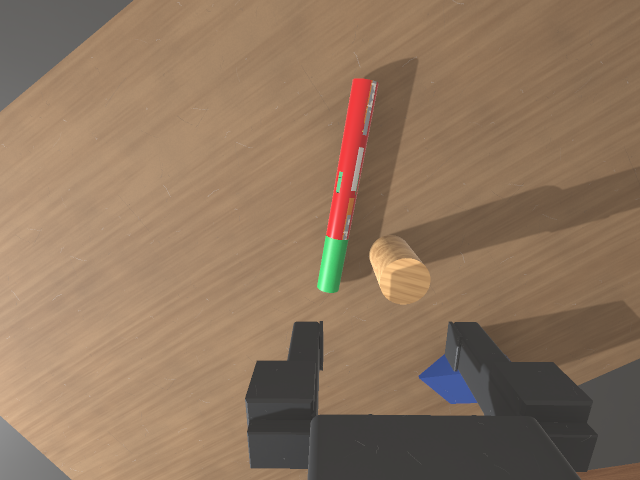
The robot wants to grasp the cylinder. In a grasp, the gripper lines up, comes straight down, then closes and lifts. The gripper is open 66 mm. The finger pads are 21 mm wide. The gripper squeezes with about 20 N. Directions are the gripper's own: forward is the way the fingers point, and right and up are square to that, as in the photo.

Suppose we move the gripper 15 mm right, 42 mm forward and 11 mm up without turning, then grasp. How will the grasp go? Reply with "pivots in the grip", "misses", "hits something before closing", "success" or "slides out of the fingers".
success
